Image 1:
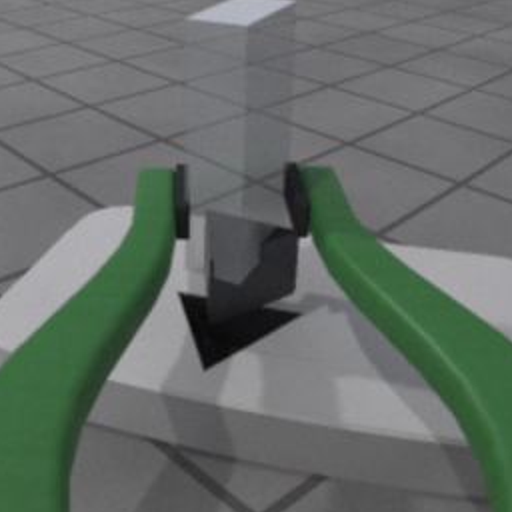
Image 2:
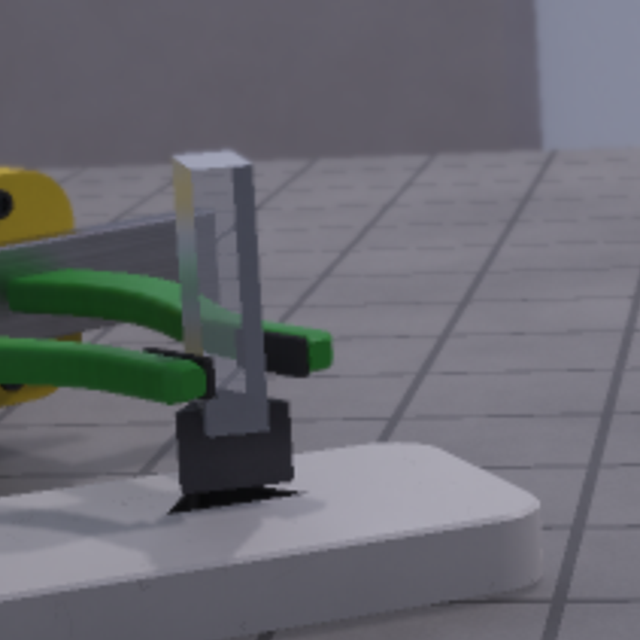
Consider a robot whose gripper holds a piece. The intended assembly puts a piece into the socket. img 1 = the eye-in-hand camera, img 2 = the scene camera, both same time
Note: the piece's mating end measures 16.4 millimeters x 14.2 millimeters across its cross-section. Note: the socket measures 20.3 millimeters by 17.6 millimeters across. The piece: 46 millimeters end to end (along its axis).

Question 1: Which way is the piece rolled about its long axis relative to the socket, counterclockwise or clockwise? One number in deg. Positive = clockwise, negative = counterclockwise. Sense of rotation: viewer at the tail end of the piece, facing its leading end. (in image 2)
+9
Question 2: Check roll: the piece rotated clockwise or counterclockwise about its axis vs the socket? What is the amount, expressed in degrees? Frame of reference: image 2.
9° clockwise
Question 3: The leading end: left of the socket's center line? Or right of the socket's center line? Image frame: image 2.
Right
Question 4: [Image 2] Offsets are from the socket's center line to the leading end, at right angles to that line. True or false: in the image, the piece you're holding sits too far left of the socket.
False
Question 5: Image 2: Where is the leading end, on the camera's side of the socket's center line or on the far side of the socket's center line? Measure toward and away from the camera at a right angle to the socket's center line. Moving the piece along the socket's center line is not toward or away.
Camera's side
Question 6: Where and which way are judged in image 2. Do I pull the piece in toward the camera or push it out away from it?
Push it out away from the camera, 4 mm.
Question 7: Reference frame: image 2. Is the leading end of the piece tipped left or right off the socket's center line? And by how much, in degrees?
0°
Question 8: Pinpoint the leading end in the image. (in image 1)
[236, 296]
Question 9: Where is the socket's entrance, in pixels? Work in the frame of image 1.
[228, 323]
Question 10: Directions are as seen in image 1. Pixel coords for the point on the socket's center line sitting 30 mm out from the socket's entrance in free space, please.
[234, 148]
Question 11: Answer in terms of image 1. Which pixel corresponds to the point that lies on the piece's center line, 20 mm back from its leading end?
[240, 184]
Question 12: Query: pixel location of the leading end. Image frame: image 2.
[231, 481]
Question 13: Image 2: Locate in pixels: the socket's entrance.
[224, 494]
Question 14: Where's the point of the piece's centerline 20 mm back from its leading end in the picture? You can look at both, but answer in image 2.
[223, 343]
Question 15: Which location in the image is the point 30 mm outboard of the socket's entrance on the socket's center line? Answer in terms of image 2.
[211, 289]
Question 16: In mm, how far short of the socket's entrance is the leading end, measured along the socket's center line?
3 mm
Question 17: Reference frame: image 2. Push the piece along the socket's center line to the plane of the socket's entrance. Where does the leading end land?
[233, 500]
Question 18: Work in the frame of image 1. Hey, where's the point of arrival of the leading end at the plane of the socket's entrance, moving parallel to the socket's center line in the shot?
[235, 310]
